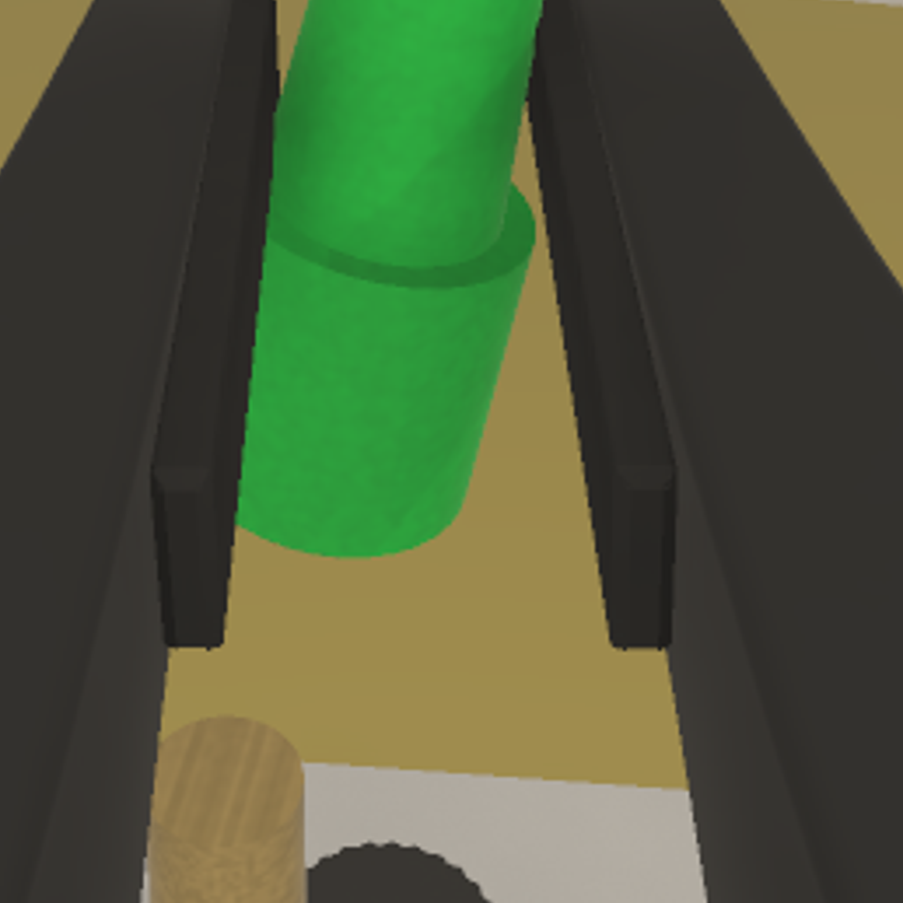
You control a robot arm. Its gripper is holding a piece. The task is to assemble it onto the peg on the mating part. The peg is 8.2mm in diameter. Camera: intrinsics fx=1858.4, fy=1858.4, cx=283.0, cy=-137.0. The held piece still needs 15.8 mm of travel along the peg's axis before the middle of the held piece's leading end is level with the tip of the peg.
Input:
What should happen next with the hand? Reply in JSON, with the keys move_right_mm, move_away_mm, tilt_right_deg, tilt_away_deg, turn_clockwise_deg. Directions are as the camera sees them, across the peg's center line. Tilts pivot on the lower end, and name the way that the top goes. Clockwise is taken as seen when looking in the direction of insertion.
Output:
{"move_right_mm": -5.2, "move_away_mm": -5.2, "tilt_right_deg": -11, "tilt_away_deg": 1, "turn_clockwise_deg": 0}

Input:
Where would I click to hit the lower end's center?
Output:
(319, 454)

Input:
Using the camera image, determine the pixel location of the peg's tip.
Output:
(223, 778)

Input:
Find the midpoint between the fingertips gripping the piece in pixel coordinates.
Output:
(400, 35)

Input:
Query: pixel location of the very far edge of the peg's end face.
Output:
(224, 716)

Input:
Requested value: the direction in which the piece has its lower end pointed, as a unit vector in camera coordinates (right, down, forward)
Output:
[-0.18, 0.92, 0.35]

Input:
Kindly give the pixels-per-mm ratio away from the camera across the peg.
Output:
15.9

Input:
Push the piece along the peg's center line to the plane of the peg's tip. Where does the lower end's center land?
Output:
(321, 697)

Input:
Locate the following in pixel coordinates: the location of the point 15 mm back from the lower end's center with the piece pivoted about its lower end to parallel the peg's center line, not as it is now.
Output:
(316, 195)
